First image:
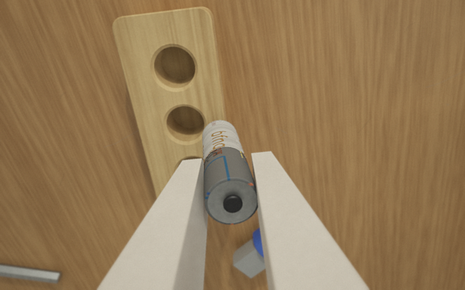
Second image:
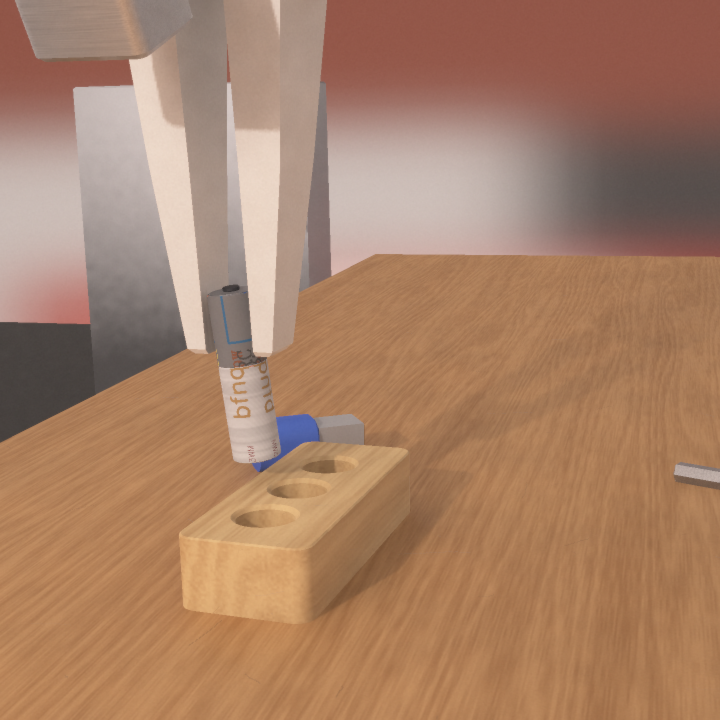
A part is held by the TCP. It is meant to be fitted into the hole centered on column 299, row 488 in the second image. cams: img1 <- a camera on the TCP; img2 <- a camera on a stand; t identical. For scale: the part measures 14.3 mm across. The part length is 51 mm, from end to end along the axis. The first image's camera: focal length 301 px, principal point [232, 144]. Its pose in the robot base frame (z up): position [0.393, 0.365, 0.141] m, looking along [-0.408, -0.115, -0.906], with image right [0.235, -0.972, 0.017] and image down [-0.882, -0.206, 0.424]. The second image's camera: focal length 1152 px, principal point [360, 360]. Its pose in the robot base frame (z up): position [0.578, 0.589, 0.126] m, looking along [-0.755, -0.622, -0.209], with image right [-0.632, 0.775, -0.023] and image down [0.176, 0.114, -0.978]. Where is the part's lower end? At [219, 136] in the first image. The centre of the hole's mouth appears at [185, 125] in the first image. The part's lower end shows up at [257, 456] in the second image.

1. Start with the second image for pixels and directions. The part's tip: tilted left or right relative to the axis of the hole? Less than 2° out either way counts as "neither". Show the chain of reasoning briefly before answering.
Tip at [257, 456]
50 mm back along its center line: [231, 290]
If it were straight, that would be at [250, 288]
The difference has a component of 18.8 px left
At about 3.51 px/mm, that's 18.8 / 3.51 = 5.4 mm
Its tail end leans asin(5.4 / 50) = 6° that way, so its tip points right
Answer: right
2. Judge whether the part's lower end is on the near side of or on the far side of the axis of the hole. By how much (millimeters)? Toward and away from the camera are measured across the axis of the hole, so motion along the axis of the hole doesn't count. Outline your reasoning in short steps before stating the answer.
The second image: tip at [257, 456], hole at [299, 488]
The first image: tip at [219, 136], hole at [185, 125]
Let g be the gap along the axis, d the offset away from the second image's camera, and s the offset to the right in the second image
s ≈ -11.8 mm
In the second image it looks 9.9 mm out along the axis: 0.95 g + 0.31 d + 0.01 s = 9.9
In the first image it looks 14.7 mm across the axis (right is positive): 0.78 d - 0.62 s = 14.7
Solving: g = 7.5 mm, d = 9.5 mm
Answer: far side, 9.5 mm
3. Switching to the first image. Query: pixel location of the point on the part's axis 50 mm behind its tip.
[232, 202]
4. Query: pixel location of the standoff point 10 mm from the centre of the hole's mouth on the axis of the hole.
[181, 134]
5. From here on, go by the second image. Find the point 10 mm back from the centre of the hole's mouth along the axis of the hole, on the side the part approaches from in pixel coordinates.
[297, 454]
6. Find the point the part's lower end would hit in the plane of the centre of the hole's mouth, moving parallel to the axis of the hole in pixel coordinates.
[258, 480]
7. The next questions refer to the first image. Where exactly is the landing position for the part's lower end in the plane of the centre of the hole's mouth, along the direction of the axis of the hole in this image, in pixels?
[220, 129]
